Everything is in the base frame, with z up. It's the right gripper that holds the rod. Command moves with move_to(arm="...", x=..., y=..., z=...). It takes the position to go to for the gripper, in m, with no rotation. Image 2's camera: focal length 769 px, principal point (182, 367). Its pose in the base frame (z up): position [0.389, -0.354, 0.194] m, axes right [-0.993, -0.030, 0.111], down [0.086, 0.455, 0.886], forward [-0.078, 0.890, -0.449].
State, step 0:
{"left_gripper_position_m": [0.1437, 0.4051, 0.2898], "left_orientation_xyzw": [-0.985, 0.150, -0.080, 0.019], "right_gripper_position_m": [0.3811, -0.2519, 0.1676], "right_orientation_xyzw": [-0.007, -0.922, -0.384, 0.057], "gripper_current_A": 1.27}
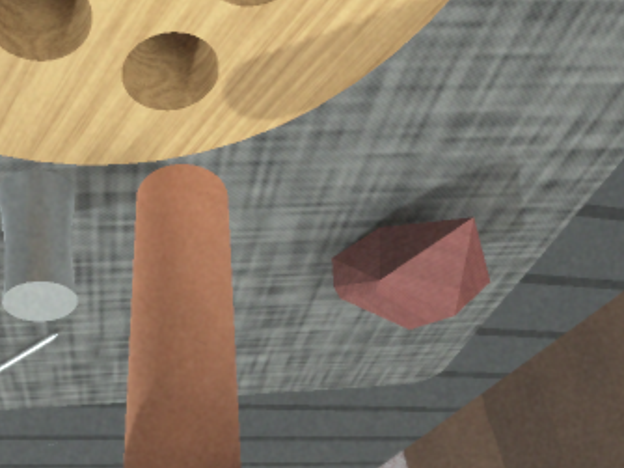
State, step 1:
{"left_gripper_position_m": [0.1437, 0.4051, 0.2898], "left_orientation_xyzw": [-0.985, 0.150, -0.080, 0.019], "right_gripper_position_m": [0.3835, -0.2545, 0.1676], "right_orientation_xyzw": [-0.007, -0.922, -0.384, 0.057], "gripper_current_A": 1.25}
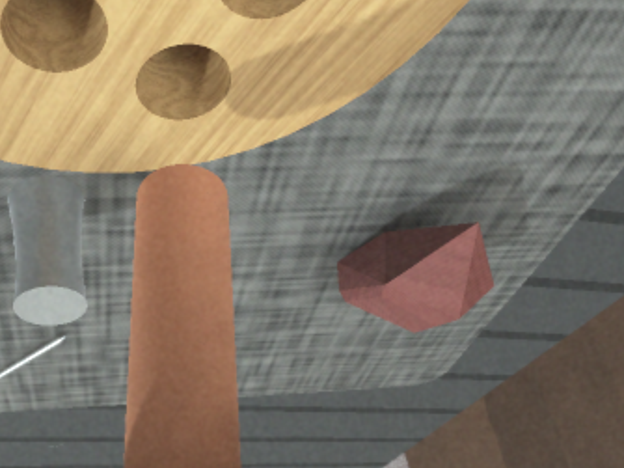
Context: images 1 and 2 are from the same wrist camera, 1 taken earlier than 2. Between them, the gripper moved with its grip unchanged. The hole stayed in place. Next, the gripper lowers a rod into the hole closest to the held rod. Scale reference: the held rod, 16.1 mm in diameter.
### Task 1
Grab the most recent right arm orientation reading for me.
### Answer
[-0.007, -0.922, -0.384, 0.057]

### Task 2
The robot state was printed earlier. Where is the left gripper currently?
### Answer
[0.1437, 0.4051, 0.2898]

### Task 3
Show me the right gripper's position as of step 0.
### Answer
[0.3811, -0.2519, 0.1676]

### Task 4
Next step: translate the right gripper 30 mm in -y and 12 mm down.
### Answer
move_to(arm="right", x=0.3835, y=-0.2845, z=0.1556)
